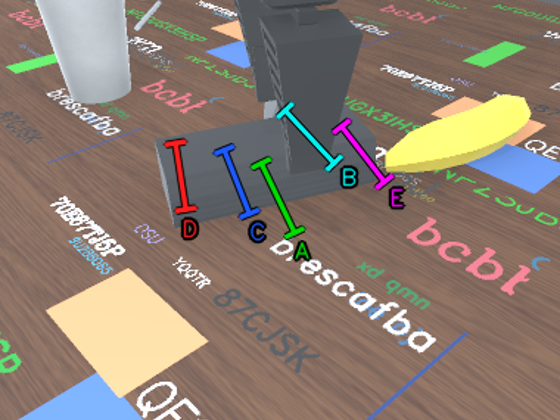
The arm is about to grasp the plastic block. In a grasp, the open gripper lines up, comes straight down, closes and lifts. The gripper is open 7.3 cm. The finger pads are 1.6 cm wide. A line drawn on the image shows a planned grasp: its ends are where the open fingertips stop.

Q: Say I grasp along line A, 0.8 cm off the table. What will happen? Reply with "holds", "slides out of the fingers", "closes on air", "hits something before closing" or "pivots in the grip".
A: hits something before closing
